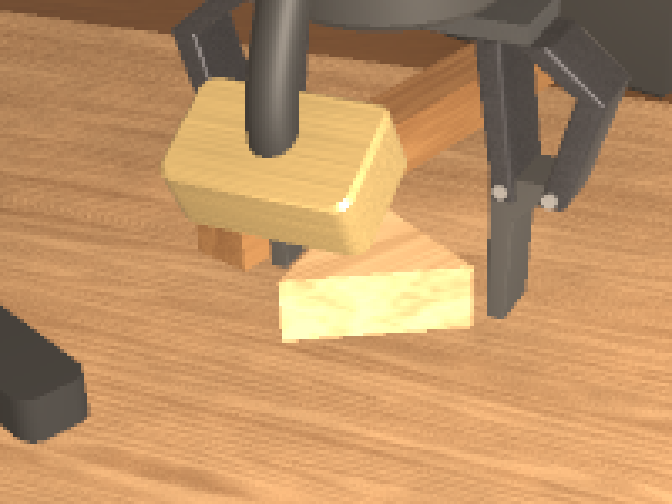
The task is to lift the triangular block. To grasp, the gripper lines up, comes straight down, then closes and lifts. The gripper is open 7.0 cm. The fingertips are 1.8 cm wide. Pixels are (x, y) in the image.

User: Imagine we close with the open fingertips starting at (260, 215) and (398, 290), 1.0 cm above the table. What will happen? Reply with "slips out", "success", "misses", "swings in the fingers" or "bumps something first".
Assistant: bumps something first
